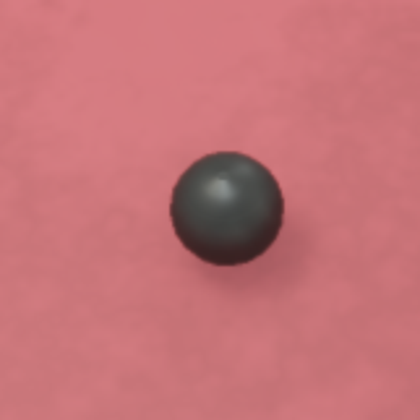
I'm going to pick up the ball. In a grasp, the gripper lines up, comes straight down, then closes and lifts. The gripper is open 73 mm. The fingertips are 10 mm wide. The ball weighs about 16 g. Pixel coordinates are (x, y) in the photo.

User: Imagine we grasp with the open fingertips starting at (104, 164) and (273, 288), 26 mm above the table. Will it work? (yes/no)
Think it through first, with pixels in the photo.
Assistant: Way in: clear.
The fingers overlap it by 7 mm from their tips.
They meet a corner or a slope.
That's too steep for friction to hold.
Answer: no
